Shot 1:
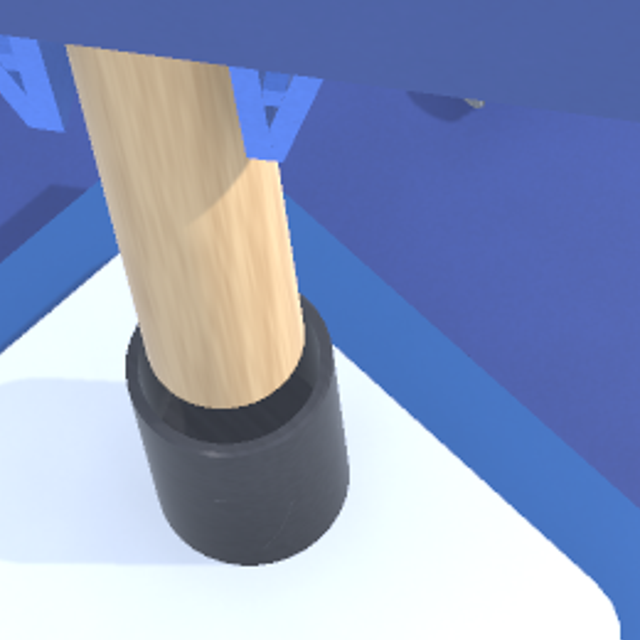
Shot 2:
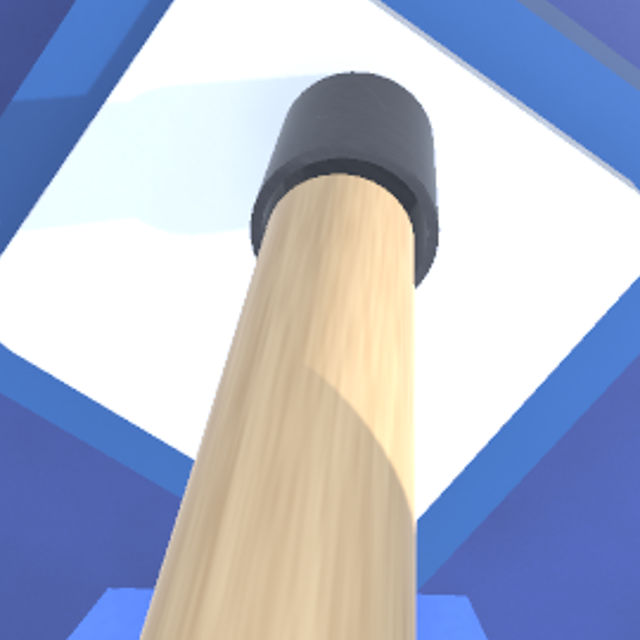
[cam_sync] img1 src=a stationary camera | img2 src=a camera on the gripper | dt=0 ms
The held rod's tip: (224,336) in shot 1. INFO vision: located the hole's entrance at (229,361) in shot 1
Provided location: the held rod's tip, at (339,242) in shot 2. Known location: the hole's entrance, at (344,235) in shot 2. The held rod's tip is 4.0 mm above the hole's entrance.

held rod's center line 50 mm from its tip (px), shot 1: (174,97)
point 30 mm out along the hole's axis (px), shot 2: (324,378)
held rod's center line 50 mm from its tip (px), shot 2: (292,566)
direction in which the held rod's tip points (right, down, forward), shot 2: [0.01, -0.32, 0.95]
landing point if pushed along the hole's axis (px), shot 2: (342,227)
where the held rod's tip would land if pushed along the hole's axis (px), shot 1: (228,353)

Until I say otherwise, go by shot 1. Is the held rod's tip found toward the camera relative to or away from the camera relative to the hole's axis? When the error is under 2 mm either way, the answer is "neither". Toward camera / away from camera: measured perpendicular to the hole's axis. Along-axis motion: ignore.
neither

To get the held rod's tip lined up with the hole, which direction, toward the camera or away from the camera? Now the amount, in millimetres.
toward, 1.0 mm

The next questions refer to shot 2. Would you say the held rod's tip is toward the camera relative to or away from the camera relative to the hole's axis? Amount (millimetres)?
toward, 0.9 mm
